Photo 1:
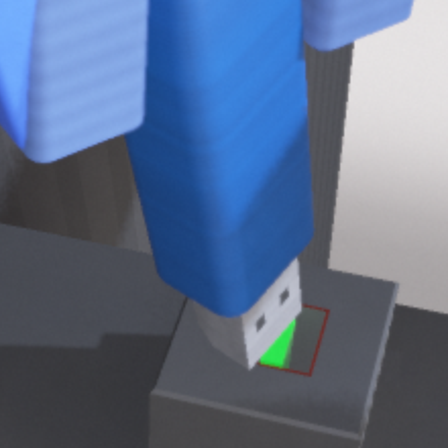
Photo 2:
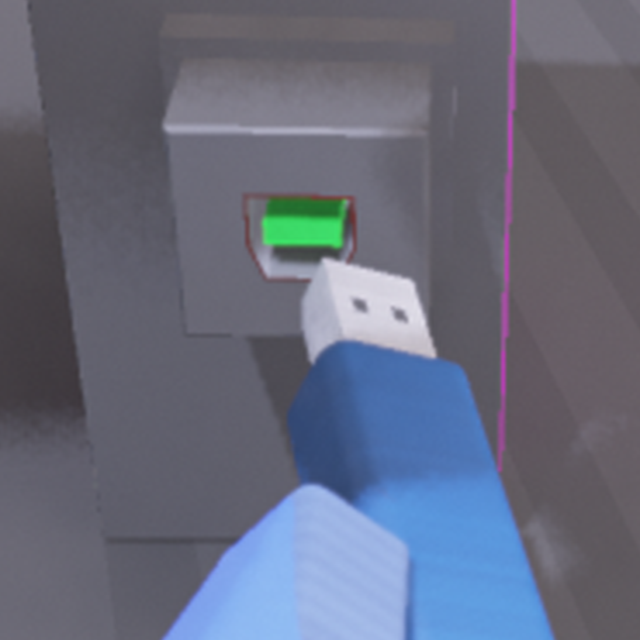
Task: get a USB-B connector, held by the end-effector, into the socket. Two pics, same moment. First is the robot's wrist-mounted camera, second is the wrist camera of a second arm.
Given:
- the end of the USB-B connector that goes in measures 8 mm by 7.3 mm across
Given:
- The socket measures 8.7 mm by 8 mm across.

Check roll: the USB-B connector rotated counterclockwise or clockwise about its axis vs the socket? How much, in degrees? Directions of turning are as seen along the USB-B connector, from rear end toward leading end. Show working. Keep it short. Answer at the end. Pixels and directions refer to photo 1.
Across its leading end, its midline runs from [219, 352] to [271, 293]
Matched to the socket, that would run from [235, 358] to [255, 287]
So it's rolled about 25° clockwise
=> Clockwise, 25 degrees
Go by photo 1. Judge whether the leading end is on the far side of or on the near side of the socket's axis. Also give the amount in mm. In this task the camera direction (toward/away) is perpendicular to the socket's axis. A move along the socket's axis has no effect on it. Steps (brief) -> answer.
Photo 1: leading end at [245, 322], socket at [278, 333]
Photo 2: leading end at [350, 301], socket at [301, 238]
Let g be the gap along the axis, d the offset away from photo 1's camera, and s the offset to the right in photo 1
s ≈ -3.3 mm
In photo 1 it looks 0.7 mm out along the axis: 0.67 g + 0.74 d + 0.01 s = 0.7
In photo 2 it looks 4.8 mm across the axis (right is positive): -0.95 d - 0.31 s = 4.8
Solving: g = 5.5 mm, d = -4.0 mm
=> Near side, 4.0 mm
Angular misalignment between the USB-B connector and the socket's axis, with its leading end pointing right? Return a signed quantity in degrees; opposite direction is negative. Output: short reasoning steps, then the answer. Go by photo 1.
Leading end at [245, 322]
30 mm back along its center line: [215, 119]
If it were straight, that would be at [270, 64]
The difference has a component of 46.9 px left
At about 12.89 px/mm, that's 46.9 / 12.89 = 3.6 mm
Its rear end leans asin(3.6 / 30) = 7° that way, so its leading end points right
=> +7
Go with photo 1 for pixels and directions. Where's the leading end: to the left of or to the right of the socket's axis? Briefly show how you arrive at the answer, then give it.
Leading end at [245, 322], socket at [278, 333]
Gap along the axis ≈ 5.5 mm
Pushed straight in, it lands at [242, 359]
Its miss has a component of 33.6 px left
Scale that way ≈ 10.05 px/mm
Offset = 33.6 / 10.05 = 3.3 mm
=> Left
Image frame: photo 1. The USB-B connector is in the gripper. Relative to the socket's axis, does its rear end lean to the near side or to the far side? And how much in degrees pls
Near side, 12 degrees
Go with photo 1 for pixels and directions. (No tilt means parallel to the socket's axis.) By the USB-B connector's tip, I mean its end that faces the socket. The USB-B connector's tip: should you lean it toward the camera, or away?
toward
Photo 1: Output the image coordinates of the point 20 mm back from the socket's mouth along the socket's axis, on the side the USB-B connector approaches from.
[297, 183]
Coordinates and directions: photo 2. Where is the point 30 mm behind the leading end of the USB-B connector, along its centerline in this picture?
[420, 559]
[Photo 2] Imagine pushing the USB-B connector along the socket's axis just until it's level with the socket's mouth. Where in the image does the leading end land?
[354, 266]
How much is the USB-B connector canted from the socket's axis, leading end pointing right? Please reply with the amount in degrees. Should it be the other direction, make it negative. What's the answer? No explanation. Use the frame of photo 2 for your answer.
-13
